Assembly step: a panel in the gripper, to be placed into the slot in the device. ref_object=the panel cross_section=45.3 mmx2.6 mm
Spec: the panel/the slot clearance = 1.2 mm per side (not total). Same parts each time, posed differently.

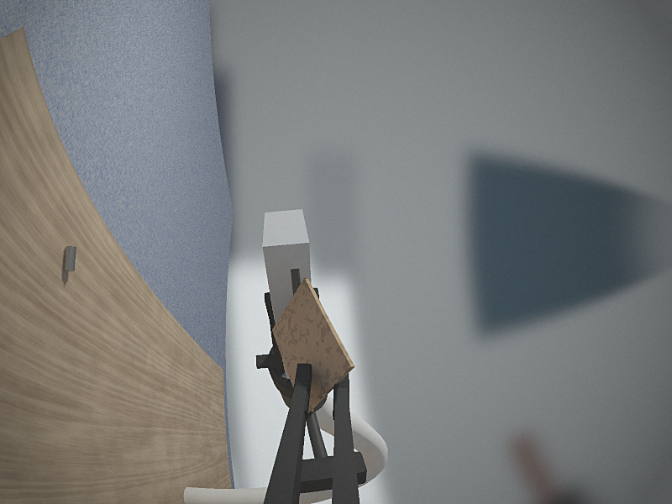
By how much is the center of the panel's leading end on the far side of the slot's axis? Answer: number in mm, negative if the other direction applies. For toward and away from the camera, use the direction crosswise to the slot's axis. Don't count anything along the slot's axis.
1
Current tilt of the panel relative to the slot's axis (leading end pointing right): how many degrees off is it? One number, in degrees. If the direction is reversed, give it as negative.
-13
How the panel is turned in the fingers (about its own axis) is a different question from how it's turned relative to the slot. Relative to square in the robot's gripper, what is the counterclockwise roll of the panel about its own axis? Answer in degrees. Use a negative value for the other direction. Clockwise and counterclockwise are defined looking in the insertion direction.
-34
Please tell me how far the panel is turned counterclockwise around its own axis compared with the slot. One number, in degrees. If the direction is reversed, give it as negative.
-31

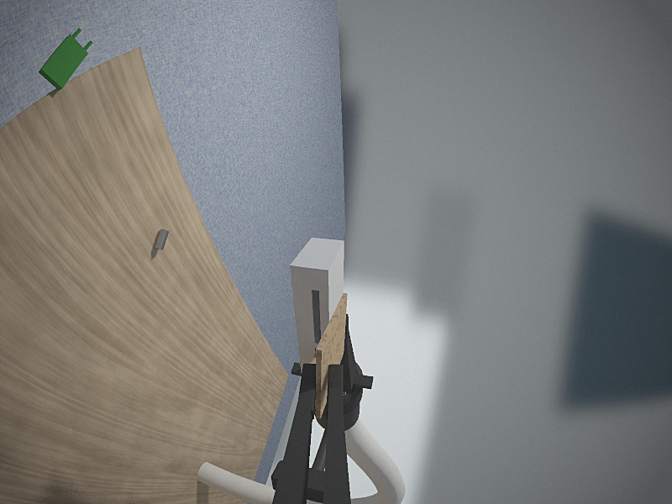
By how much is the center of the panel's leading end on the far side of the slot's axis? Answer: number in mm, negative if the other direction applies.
-10
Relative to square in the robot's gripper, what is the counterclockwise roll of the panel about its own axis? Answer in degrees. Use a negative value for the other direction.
-2
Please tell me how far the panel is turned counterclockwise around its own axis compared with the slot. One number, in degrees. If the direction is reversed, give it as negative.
0
